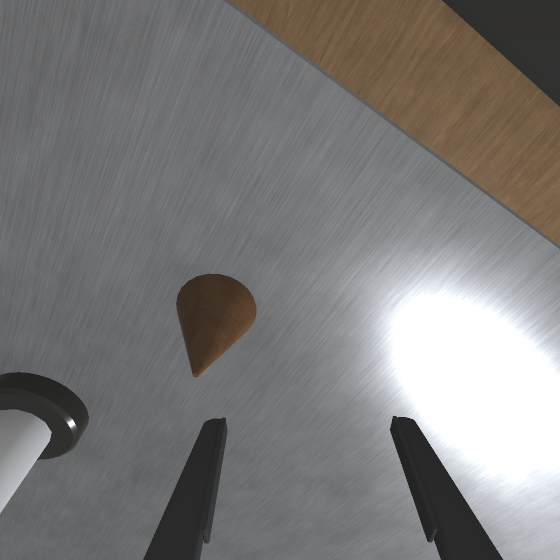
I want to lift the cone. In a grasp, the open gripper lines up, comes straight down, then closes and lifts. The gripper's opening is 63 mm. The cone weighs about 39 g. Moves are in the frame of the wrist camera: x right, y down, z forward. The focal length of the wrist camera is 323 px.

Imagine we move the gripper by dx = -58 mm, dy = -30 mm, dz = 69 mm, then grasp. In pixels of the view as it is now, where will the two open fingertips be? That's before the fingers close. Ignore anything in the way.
(148, 322) and (253, 321)

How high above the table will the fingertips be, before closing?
43 mm

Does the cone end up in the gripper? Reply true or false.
false

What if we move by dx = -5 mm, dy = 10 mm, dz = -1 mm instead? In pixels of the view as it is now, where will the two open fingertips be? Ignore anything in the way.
(212, 450) and (377, 448)

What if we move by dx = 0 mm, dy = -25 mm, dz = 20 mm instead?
(234, 349) and (375, 347)
